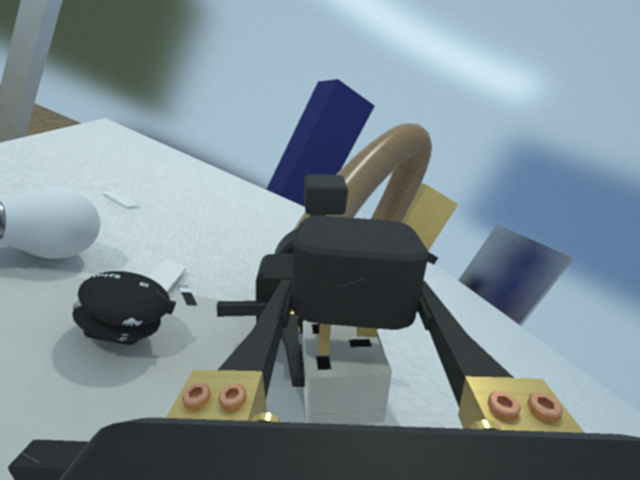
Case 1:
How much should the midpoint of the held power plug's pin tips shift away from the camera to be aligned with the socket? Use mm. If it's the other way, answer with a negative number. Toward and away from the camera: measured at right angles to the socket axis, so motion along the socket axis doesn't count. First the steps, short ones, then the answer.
Leading end at (347, 332), socket at (342, 343)
Gap along the axis ≈ 6.3 mm
Pushed straight in, it lands at (346, 345)
Its miss has a component of 1.8 px closer to the camera
Scale that way ≈ 1.51 px/mm
Offset = 1.8 / 1.51 = 1.2 mm
So: 1.2

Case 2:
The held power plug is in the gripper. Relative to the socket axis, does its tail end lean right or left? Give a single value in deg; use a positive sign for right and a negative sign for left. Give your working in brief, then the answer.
Leading end at (347, 332)
30 mm back along its center line: (355, 268)
If it were straight, that would be at (353, 265)
The difference has a component of 2.2 px right
At about 2.67 px/mm, that's 2.2 / 2.67 = 0.8 mm
Its tail end leans asin(0.8 / 30) = 2° that way, so its leading end points left
So: 2

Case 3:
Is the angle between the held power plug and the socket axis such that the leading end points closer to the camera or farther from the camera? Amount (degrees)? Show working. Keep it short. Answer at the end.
If it were straight, the held power plug would be seen about 55° from end-on
It's seen about 52° from end-on
Its tail end leans 55 - 52 = 3° closer to the camera, so its leading end points farther from the camera
So: 3 degrees farther

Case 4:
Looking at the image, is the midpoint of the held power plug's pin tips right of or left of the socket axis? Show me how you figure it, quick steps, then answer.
Leading end at (347, 332), socket at (342, 343)
Gap along the axis ≈ 6.3 mm
Pushed straight in, it lands at (346, 345)
Its miss has a component of 4.0 px right
Scale that way ≈ 2.39 px/mm
Offset = 4.0 / 2.39 = 1.7 mm
So: right

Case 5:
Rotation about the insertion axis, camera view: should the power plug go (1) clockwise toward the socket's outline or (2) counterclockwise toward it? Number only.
2

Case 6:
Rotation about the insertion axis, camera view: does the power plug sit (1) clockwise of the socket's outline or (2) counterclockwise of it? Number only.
1
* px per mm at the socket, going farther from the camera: 1.5
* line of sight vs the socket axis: 53 degrees
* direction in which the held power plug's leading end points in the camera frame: [-0.06, 0.93, 0.37]
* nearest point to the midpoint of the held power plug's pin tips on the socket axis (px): (343, 330)
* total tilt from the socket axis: 4 degrees
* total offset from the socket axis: 2.1 mm
